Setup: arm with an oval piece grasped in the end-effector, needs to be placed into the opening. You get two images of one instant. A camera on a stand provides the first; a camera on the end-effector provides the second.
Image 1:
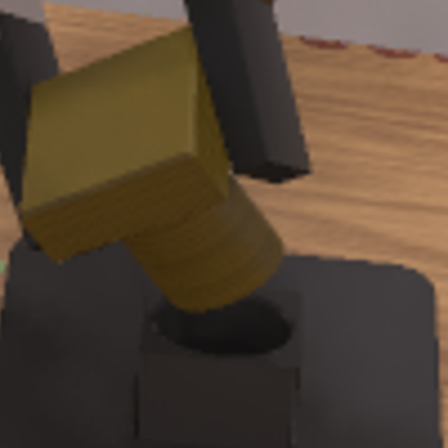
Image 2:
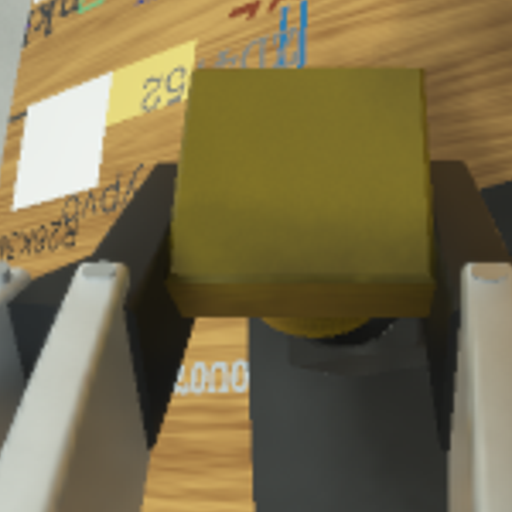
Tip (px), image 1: (225, 269)
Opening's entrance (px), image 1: (222, 321)
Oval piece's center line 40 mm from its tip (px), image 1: (130, 147)
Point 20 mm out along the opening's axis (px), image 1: (230, 246)
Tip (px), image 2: (315, 291)
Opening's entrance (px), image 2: (347, 298)
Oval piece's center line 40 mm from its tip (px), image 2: (305, 194)
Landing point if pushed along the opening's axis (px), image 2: (349, 302)
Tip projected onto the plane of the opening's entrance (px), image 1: (219, 318)
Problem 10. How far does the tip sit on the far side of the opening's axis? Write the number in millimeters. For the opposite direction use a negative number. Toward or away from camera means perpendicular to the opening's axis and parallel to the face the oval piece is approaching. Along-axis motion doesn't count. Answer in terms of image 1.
0.8
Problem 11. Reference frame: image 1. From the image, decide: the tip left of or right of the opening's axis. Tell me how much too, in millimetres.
Left, 0.6 mm
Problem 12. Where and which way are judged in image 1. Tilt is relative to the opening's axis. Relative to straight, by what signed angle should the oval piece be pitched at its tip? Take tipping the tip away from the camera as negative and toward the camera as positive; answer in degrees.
+10.8°
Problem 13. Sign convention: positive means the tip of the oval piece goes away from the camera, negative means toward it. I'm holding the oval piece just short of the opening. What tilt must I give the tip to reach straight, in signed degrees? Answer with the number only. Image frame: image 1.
-10.8
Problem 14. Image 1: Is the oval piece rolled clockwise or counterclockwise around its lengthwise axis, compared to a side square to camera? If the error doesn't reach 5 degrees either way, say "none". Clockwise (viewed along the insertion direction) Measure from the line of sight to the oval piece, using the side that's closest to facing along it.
Clockwise
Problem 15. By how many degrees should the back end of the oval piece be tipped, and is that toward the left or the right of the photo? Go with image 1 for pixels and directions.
32.4°, toward the right.
